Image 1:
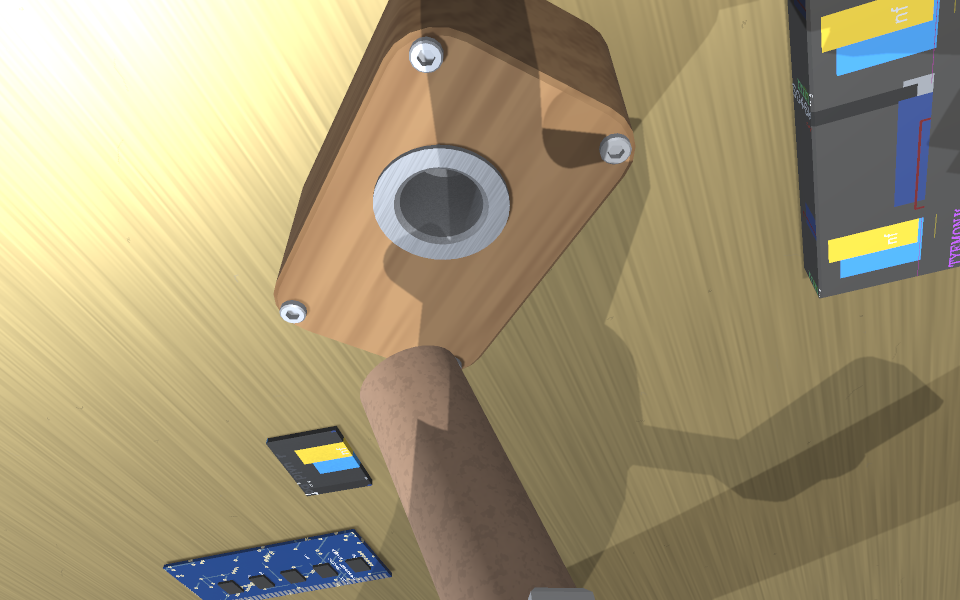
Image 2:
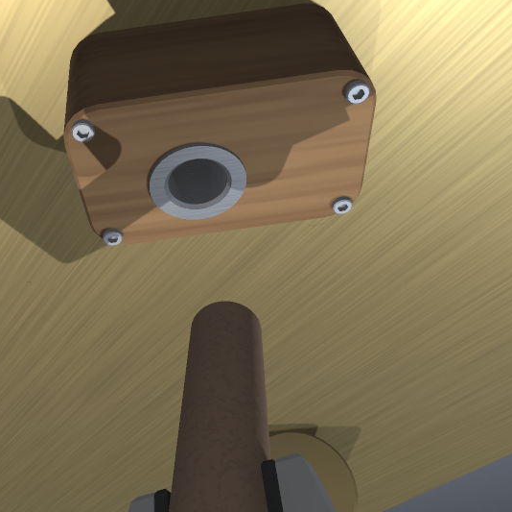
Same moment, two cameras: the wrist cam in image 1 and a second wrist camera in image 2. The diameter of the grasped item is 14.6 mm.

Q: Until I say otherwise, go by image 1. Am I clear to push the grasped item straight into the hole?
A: No. Swing the grasped item's back end 23° left, pivoting on its tip. Shift the grasped item 3.2 mm right. Then push it straight in.
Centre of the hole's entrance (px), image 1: (441, 207)
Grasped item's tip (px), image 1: (409, 381)
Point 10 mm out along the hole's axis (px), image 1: (439, 241)
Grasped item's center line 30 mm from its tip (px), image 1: (497, 572)
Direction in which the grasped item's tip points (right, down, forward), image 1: [-0.40, -0.67, 0.62]
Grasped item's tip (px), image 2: (226, 331)
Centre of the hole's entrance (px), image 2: (198, 184)
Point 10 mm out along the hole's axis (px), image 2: (202, 212)
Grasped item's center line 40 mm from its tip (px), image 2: (221, 492)
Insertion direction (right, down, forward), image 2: [-0.09, -0.71, 0.70]
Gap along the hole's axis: 42.3 mm
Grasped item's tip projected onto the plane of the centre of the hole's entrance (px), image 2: (202, 193)
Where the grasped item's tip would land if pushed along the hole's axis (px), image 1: (423, 204)
